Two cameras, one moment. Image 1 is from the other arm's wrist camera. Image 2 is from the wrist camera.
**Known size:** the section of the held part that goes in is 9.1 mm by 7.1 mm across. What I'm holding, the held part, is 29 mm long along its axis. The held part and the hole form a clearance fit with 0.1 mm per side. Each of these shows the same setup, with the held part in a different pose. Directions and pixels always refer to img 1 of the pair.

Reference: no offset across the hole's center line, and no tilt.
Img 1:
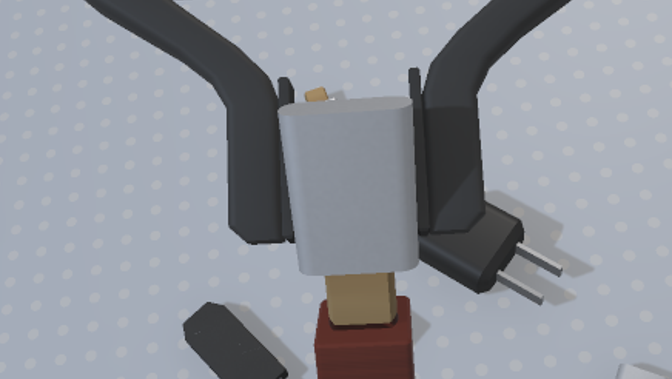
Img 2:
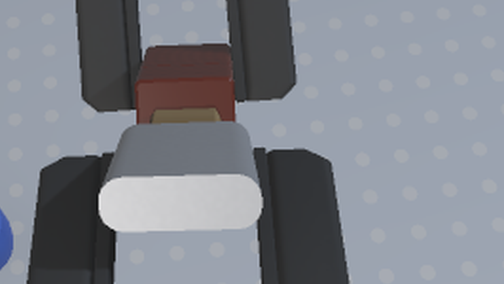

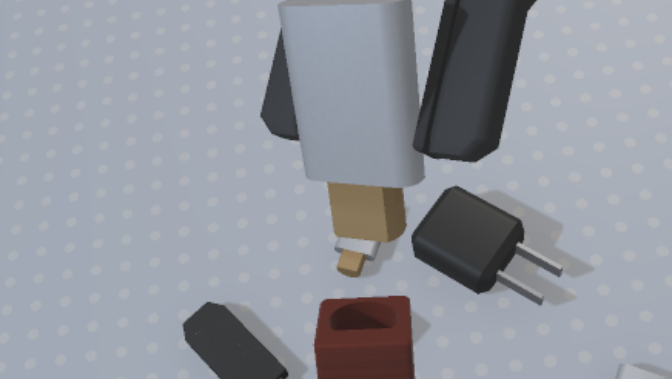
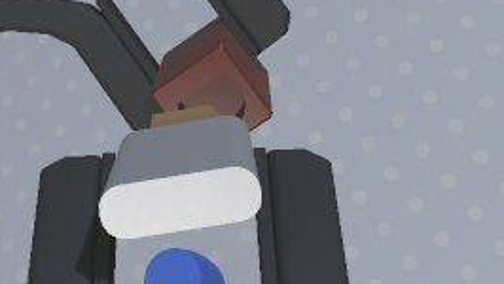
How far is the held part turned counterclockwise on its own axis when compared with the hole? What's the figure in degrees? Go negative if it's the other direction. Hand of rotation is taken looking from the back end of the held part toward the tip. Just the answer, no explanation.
-25.5
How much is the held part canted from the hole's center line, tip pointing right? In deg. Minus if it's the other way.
2.0
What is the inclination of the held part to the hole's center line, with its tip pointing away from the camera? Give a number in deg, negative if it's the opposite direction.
-0.1
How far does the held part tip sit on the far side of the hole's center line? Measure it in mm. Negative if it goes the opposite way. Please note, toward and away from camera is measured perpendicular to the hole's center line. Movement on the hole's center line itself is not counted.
-2.1

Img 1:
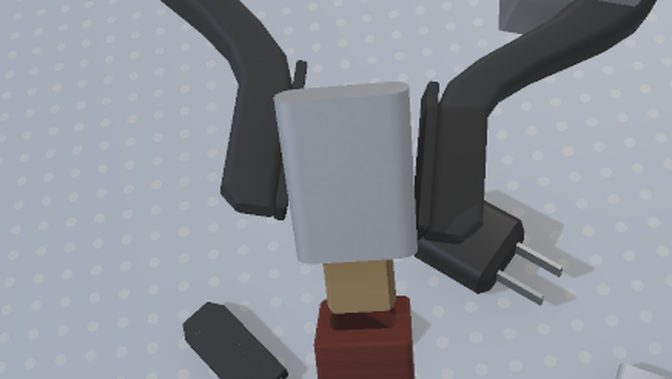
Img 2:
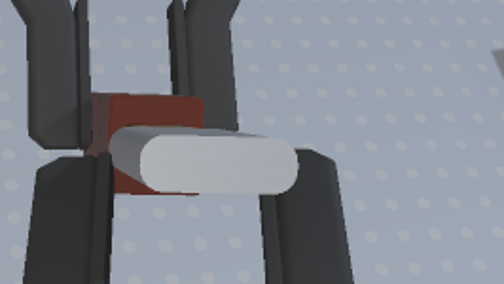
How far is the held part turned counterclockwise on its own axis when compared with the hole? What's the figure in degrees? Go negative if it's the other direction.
0.0
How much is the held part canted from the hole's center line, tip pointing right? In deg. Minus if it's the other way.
0.6
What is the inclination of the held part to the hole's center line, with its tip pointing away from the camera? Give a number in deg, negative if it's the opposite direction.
0.0
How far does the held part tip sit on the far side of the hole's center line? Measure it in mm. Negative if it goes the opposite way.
0.0
